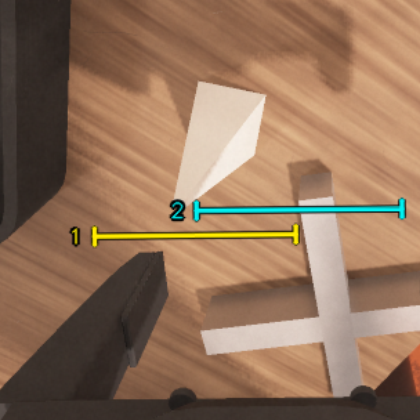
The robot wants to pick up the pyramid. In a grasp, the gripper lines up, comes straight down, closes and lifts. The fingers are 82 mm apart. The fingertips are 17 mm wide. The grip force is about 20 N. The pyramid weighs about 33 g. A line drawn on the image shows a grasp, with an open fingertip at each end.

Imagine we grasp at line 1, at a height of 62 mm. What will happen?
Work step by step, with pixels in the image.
Open fingertips: [94, 236] and [295, 234]
Way in: clear.
Between the pads: nothing. They close 11 mm to the side of it.
Answer: The fingers miss it, and close on air.
